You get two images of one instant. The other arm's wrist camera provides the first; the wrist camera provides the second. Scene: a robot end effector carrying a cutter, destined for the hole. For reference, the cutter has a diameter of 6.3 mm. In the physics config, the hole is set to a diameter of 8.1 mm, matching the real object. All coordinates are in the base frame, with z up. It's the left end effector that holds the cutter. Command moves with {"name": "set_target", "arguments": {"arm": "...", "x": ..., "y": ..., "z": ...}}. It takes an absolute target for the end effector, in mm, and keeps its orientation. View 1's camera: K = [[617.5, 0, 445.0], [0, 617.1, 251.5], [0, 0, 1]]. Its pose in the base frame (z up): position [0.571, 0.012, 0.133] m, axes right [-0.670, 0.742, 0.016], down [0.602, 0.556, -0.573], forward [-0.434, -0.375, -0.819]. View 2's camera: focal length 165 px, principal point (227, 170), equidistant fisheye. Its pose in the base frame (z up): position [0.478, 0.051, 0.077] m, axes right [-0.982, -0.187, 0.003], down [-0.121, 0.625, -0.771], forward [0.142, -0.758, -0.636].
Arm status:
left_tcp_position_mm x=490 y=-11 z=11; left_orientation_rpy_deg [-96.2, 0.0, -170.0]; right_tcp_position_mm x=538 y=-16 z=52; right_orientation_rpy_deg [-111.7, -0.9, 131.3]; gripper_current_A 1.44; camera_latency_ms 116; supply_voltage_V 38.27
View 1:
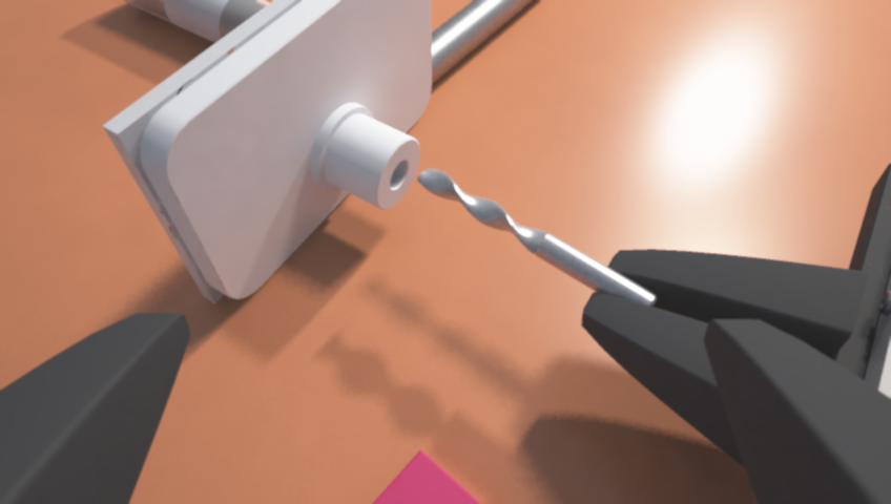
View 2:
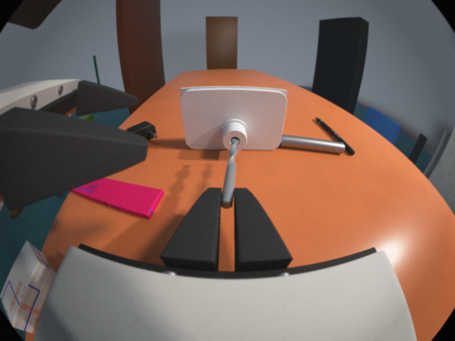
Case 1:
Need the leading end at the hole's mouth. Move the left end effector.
{"name": "set_target", "arguments": {"arm": "left", "x": 491, "y": -19, "z": 6}}
